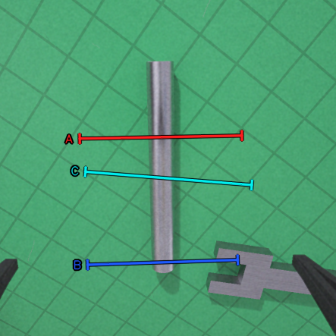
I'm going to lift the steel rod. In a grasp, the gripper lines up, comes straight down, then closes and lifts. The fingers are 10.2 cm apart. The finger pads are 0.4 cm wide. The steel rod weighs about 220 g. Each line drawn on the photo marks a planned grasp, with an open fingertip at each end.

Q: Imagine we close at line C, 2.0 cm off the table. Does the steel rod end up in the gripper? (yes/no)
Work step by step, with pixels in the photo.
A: Open fingertips: (85, 171) and (251, 185)
Way in: clear.
Between the pads: nothing. They close 0.4 cm short of it.
Answer: no
